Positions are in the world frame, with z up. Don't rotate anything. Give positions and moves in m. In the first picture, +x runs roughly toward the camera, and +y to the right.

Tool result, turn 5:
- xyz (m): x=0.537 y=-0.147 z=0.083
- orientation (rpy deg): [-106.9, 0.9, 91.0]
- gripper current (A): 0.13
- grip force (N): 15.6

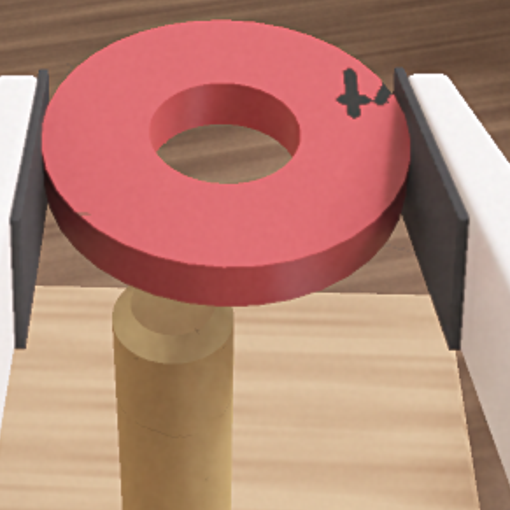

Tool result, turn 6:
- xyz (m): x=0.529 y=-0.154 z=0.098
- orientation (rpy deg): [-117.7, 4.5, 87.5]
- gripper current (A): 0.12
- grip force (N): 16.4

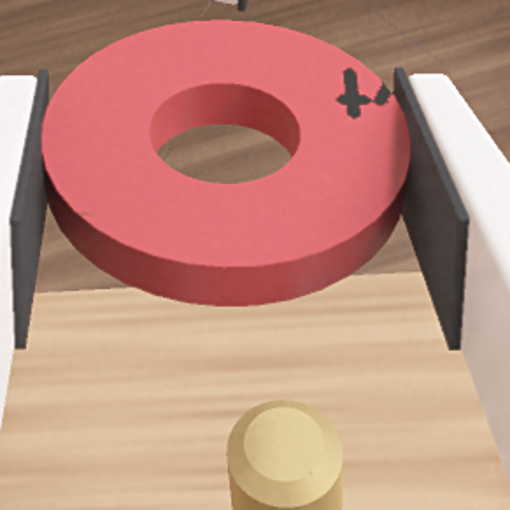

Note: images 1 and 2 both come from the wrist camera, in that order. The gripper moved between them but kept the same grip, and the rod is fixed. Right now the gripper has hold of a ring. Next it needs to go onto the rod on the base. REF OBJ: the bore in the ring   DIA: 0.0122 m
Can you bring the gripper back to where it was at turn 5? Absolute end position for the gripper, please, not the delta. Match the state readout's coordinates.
x=0.537 y=-0.147 z=0.083
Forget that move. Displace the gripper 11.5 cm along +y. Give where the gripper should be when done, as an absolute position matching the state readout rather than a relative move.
x=0.529 y=-0.039 z=0.098
